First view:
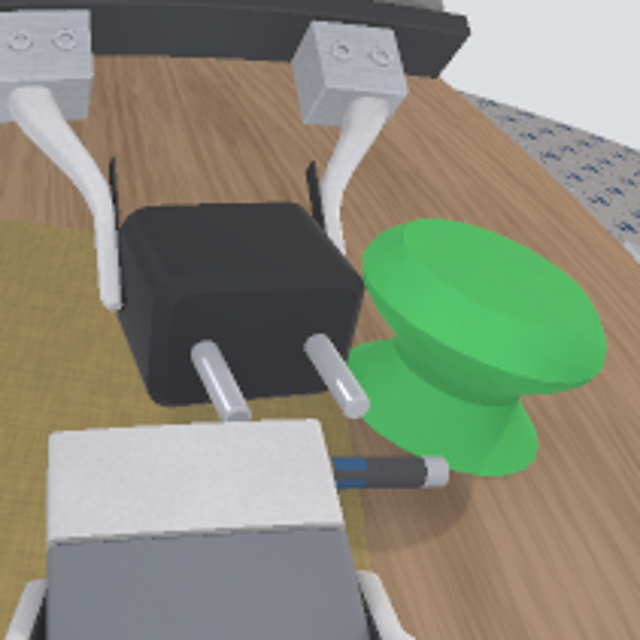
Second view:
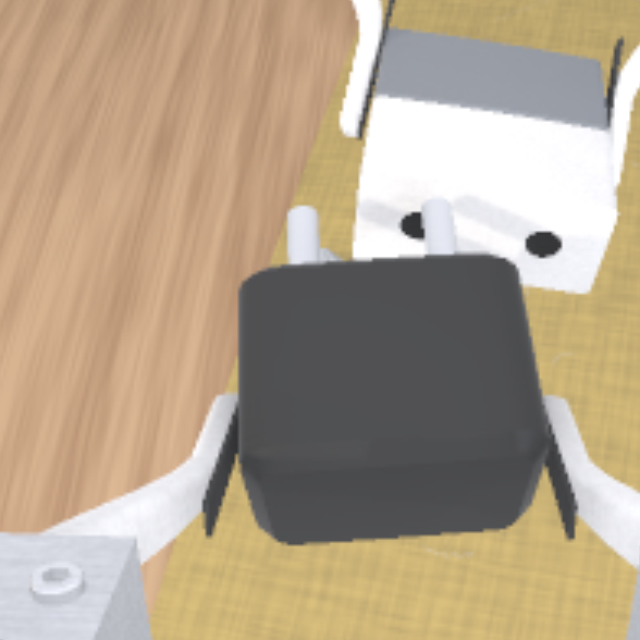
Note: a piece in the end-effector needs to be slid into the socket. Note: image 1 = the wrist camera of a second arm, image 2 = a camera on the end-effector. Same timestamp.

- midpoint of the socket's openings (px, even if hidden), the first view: [184, 469]
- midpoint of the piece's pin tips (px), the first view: [299, 414]
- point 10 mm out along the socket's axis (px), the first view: [179, 421]
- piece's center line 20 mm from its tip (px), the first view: [255, 337]
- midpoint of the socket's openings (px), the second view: [481, 235]
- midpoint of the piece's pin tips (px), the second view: [369, 208]
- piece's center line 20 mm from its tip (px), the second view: [380, 323]
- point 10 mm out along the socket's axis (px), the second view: [479, 283]
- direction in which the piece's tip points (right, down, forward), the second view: [-0.07, -0.89, 0.46]
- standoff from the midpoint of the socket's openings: 4.3 mm
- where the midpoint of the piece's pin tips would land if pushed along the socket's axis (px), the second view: [372, 189]
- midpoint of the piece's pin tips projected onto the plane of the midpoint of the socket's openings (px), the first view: [304, 435]

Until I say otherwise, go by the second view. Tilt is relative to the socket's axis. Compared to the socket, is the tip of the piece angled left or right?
Left.

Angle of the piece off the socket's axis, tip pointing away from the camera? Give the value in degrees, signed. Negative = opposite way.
-5

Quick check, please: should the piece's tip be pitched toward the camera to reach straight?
No

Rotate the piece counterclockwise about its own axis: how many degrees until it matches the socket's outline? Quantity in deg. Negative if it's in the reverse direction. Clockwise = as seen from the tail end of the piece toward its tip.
-5

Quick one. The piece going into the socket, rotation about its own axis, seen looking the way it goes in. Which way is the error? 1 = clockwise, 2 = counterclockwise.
2

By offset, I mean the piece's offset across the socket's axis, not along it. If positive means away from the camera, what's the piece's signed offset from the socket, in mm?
-7.1 mm
